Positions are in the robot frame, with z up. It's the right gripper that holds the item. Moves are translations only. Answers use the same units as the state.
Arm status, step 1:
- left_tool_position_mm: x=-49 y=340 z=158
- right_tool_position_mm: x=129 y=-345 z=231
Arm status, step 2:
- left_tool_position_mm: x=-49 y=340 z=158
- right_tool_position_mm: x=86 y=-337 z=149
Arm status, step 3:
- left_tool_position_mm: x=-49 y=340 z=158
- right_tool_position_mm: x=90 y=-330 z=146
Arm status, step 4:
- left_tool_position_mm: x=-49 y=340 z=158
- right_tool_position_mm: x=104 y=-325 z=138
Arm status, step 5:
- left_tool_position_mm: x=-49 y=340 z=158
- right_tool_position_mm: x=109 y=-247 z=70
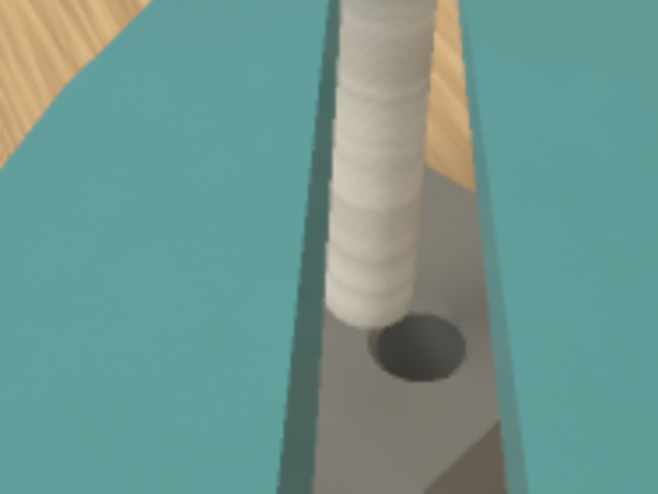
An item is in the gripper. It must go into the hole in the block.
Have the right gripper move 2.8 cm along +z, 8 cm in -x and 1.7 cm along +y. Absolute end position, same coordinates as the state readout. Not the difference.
x=29 y=-230 z=98

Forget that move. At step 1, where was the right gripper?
x=129 y=-345 z=231
